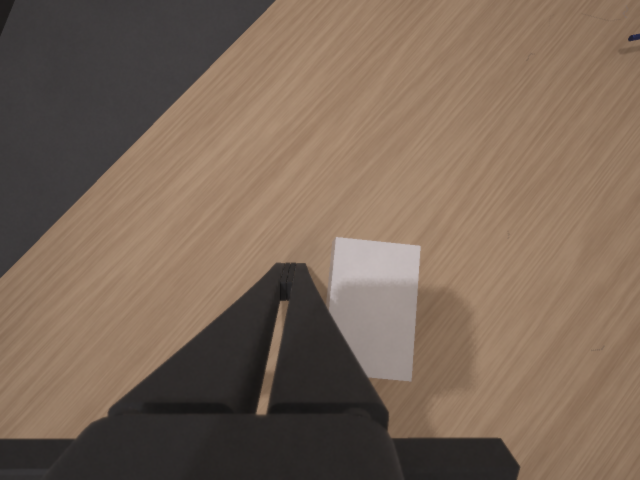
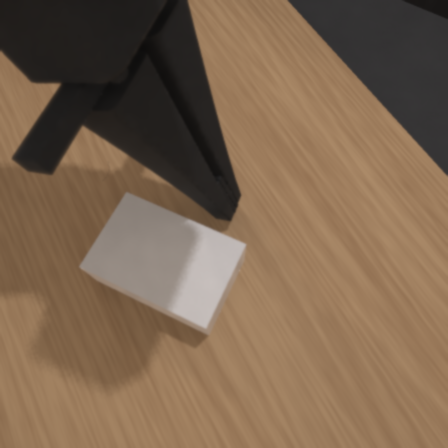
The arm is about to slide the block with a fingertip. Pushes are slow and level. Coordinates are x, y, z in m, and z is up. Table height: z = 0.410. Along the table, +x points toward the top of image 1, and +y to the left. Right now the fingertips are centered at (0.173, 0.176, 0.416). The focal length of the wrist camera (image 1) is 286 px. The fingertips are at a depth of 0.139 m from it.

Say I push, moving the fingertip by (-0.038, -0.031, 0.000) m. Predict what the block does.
It slides, and turns counterclockwise by about 35° (seen from above).
